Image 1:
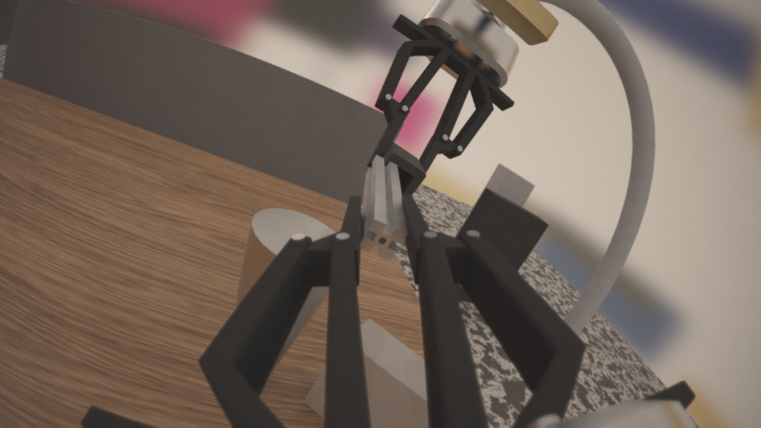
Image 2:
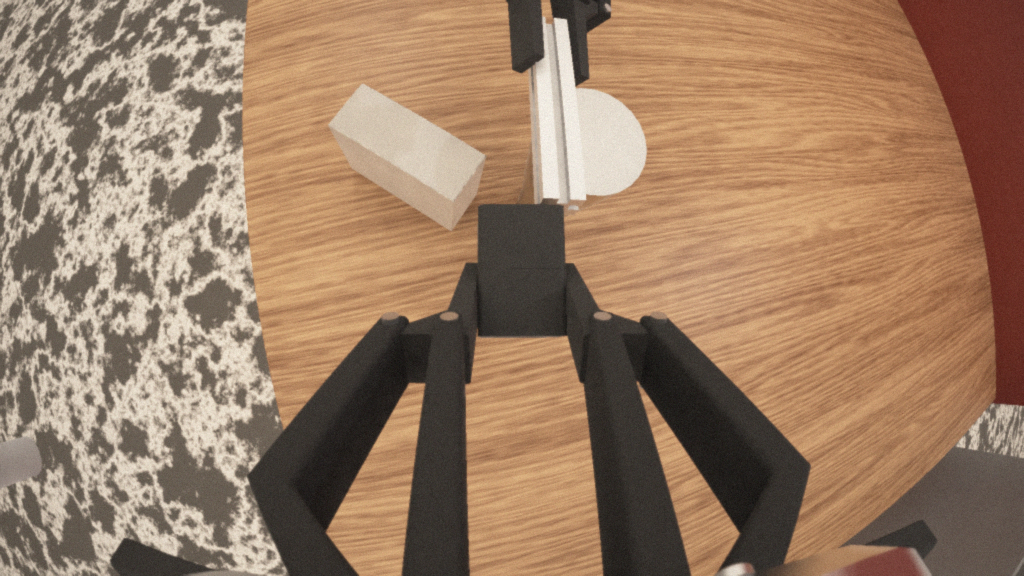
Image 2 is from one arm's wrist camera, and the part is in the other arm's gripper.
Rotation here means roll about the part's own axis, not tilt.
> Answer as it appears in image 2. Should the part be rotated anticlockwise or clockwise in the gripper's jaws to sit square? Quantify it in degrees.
27° clockwise

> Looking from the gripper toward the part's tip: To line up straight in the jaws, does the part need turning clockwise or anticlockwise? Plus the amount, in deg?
27° anticlockwise

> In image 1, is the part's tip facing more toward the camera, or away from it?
Away
